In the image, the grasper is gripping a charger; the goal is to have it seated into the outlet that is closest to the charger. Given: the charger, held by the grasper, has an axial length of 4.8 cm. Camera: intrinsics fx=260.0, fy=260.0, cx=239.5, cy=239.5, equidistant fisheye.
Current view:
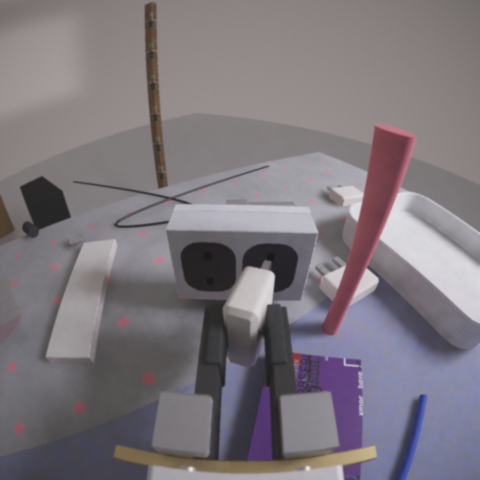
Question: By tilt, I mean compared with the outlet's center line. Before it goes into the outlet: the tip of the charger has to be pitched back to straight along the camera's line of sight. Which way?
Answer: Toward the lens

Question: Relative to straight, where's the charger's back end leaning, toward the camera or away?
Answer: It's leaning toward the camera.

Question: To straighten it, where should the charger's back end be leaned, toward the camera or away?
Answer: It should be leaned away from the camera.

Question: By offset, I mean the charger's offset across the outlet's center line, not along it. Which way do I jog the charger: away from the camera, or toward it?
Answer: away

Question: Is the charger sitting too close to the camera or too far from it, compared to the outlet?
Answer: Too close

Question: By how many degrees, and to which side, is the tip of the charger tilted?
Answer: 19° to the right

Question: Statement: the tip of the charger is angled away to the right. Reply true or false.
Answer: true

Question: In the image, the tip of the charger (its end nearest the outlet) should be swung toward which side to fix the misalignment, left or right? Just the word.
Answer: left

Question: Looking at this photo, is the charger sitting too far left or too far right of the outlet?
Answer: It's sitting too far left.

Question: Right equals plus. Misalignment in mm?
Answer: -2 mm
